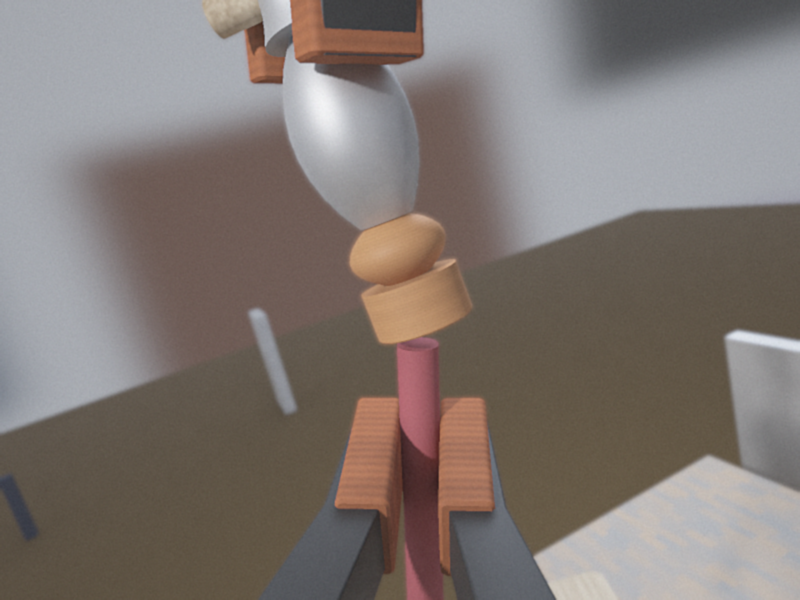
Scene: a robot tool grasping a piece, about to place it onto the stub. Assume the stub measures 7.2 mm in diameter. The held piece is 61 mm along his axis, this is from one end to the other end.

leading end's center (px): [425, 323]
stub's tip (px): [417, 344]
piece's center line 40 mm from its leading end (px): [335, 84]
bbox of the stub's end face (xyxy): [396, 337, 438, 351]
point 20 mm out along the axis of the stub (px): [414, 227]
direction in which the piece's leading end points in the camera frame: [0.35, 0.92, 0.16]
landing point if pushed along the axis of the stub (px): [426, 349]
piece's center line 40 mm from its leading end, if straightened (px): [419, 61]
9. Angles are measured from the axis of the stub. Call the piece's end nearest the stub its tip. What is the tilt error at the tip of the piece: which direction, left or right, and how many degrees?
Right, 18.8°
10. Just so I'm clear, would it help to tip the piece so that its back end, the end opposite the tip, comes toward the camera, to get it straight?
Yes
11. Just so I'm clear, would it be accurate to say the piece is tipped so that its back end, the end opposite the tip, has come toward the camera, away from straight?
No
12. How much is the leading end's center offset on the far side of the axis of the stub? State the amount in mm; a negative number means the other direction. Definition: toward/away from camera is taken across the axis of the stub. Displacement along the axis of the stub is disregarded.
-2.9
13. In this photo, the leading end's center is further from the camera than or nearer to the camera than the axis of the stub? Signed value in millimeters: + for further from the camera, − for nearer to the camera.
-2.9
